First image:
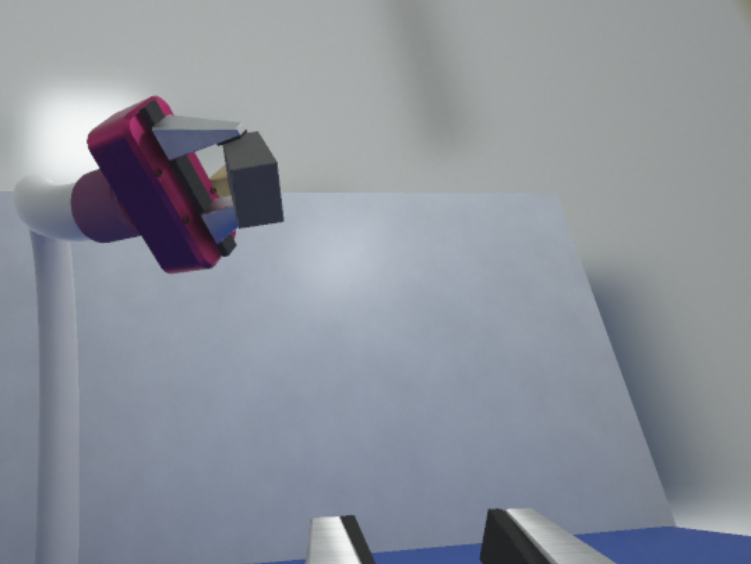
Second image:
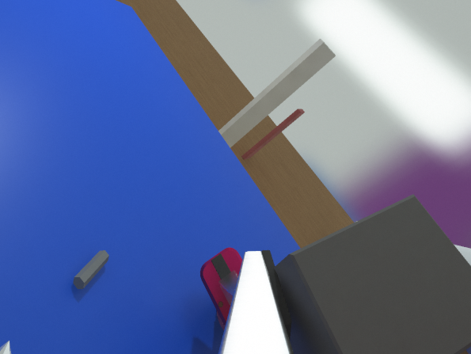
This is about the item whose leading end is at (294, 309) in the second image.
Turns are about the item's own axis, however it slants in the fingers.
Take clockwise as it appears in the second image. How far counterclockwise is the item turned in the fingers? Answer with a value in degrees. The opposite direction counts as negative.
19
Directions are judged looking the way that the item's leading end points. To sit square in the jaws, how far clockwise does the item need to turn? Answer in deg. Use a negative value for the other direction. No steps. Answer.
19
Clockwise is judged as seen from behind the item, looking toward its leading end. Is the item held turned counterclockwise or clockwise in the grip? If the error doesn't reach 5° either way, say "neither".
Counterclockwise
